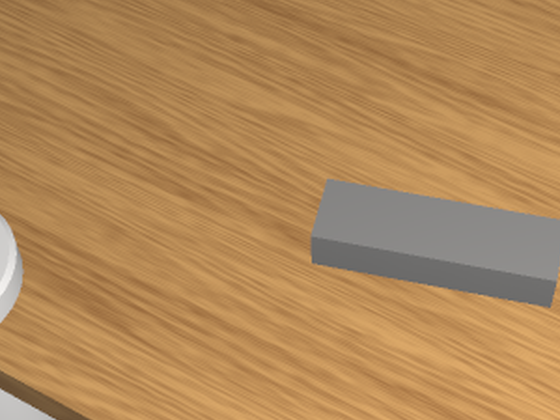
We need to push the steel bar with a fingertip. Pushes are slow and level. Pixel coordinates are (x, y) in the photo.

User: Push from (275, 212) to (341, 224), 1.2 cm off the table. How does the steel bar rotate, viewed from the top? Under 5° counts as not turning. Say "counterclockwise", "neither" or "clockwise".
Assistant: neither
